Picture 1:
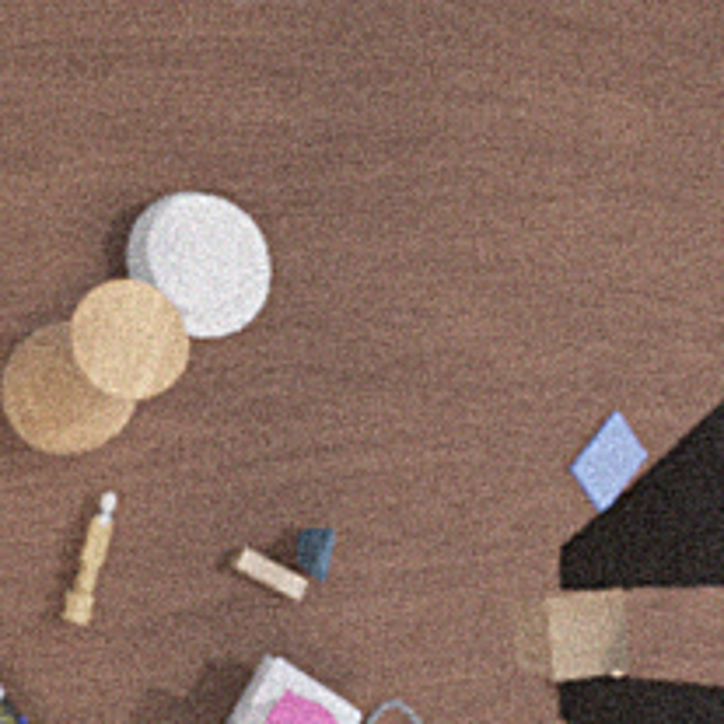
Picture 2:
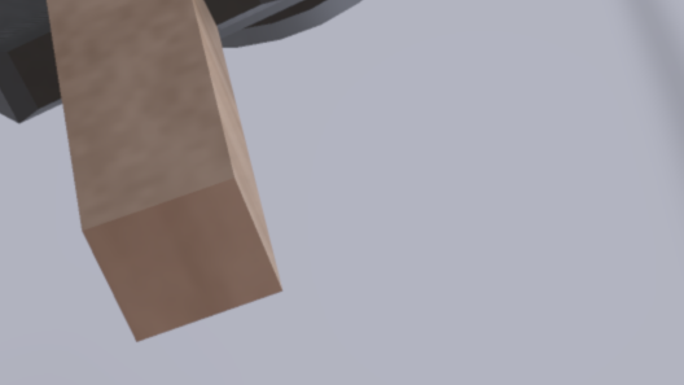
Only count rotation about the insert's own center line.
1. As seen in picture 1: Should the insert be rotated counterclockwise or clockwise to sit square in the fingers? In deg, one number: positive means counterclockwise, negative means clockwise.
-7
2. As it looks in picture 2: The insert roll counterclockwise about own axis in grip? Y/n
no
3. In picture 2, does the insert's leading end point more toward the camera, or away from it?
toward
